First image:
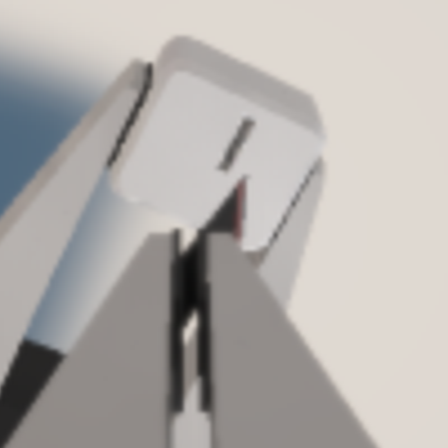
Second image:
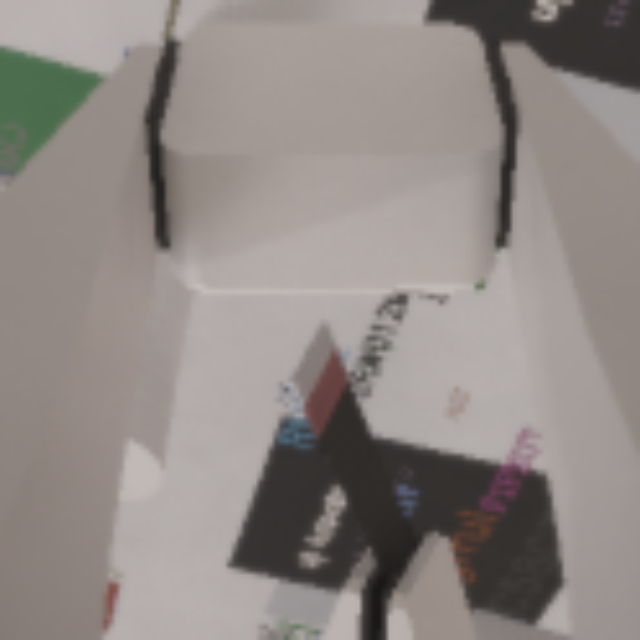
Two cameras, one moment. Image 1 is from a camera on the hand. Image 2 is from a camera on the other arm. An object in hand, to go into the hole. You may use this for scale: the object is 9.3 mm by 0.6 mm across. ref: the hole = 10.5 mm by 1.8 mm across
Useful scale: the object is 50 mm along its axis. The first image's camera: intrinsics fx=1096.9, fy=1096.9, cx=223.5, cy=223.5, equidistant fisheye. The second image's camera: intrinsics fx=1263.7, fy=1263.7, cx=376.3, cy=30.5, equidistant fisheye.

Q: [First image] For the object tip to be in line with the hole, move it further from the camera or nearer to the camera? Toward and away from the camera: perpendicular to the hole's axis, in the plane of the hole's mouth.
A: Nearer
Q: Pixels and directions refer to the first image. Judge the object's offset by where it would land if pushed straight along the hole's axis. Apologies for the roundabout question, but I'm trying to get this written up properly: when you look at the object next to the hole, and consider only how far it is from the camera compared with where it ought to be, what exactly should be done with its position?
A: Move it closer to the camera
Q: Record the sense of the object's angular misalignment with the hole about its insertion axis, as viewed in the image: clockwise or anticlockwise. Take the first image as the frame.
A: anticlockwise
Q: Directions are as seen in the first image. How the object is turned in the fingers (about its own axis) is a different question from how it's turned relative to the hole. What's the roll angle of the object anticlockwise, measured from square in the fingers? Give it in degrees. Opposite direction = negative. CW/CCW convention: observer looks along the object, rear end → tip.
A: -3
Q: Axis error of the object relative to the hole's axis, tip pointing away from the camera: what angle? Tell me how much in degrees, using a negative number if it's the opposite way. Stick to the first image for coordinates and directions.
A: 14
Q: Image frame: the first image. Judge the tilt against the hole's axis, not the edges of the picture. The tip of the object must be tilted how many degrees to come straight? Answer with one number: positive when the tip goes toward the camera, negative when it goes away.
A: +14°
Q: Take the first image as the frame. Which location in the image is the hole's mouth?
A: (236, 145)
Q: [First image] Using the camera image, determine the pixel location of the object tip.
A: (244, 204)
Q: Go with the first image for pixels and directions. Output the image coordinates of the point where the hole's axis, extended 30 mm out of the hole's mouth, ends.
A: (244, 221)
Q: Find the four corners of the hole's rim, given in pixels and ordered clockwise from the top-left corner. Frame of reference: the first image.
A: (245, 117), (255, 121), (227, 172), (217, 168)
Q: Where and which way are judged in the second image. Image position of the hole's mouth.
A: (318, 198)
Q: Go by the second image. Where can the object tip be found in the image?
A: (308, 351)
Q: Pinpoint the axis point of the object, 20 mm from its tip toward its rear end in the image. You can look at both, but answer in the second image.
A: (354, 456)
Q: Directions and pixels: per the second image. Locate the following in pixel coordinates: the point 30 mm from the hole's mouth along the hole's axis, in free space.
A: (321, 409)
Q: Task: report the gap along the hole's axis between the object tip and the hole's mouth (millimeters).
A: 20
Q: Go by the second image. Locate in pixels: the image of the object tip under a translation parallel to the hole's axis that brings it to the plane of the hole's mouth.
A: (305, 207)
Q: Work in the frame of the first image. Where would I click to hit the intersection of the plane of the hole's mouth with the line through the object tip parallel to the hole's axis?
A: (238, 156)
